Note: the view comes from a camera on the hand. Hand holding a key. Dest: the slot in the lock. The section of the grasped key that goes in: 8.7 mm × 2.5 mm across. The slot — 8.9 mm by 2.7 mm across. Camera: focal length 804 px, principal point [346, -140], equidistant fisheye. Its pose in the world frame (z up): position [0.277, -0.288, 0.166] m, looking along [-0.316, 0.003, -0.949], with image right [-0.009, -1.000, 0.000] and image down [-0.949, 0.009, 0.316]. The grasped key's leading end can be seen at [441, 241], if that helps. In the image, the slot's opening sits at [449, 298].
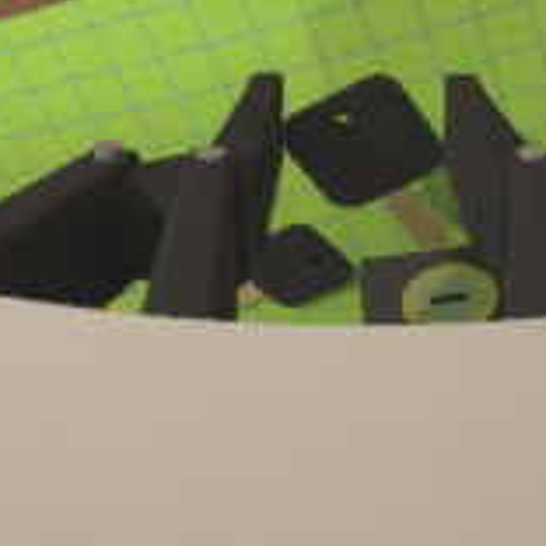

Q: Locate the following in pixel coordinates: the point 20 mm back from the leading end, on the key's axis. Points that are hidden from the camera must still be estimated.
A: [400, 190]

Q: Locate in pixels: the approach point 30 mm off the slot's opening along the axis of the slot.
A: [437, 213]

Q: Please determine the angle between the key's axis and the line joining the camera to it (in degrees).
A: 47

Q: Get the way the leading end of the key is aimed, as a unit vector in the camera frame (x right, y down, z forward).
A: [0.51, 0.81, 0.30]

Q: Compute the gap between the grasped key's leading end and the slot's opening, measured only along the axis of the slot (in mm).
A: 16.5

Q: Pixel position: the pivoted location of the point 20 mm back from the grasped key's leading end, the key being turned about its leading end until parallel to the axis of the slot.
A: [433, 180]

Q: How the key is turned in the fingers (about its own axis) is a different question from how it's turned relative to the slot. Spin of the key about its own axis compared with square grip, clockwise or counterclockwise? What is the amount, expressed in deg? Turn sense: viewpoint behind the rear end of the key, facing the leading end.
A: Unclear from this view: somewhere between 2° clockwise and 29° counterclockwise. A closer look or another angle would help.

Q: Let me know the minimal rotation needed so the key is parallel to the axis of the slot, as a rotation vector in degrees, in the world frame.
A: [0, 1, -22]

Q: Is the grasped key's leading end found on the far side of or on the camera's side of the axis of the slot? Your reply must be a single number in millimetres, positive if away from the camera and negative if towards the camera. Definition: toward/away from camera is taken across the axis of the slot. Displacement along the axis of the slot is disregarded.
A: 4.2

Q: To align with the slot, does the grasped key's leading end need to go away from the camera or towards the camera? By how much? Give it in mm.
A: 4.2 mm towards

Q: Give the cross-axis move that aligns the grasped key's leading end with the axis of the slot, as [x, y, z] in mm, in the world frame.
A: [0.0, 0.0, 4.2]

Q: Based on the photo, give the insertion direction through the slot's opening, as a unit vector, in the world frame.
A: [-0.99, -0.15, 0.00]

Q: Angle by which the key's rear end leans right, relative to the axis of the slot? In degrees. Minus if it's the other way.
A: -22

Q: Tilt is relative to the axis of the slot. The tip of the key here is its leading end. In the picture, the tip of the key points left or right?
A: right

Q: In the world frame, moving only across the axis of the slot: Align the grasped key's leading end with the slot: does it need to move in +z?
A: Yes

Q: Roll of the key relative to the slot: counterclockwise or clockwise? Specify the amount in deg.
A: Hard to tell from this view: probably between 18° clockwise and 13° counterclockwise. I'd look again from closer, or from another side.
